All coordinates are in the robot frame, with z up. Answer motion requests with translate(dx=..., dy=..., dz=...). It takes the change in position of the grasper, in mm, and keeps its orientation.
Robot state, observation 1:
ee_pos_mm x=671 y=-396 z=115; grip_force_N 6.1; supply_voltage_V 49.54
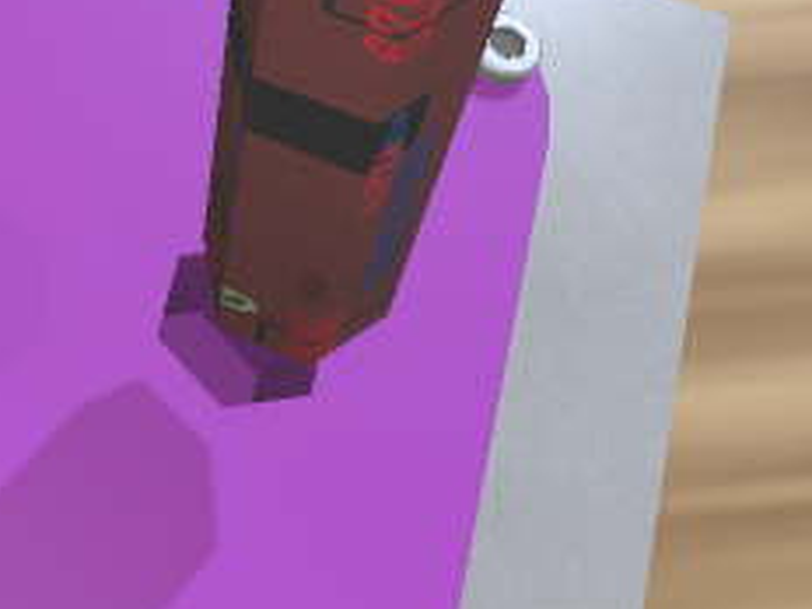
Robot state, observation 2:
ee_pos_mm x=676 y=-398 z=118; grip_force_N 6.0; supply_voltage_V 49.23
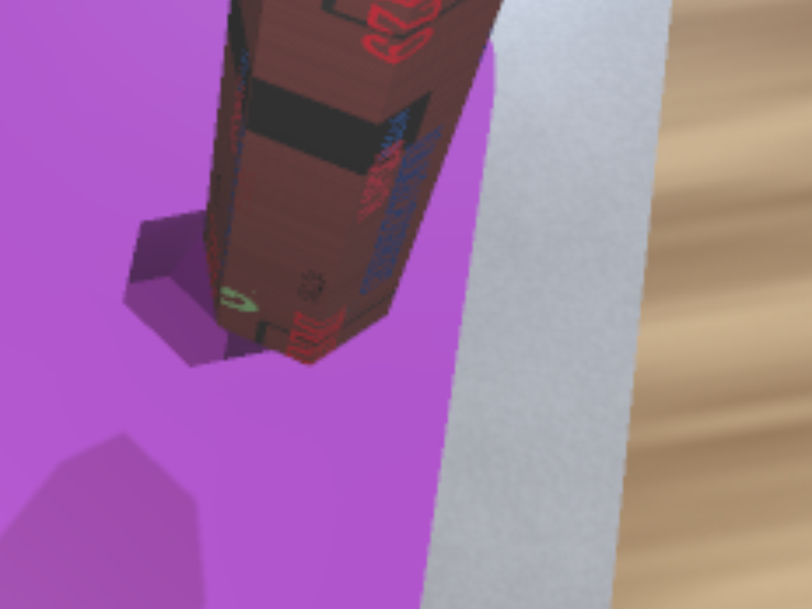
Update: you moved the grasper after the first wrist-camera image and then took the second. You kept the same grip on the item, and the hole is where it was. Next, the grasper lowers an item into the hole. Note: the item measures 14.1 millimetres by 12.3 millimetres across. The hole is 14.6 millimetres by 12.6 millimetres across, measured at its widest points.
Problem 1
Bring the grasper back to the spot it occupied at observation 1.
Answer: translate(dx=-5, dy=2, dz=-3)

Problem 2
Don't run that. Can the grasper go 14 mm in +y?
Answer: translate(dx=0, dy=14, dz=0)
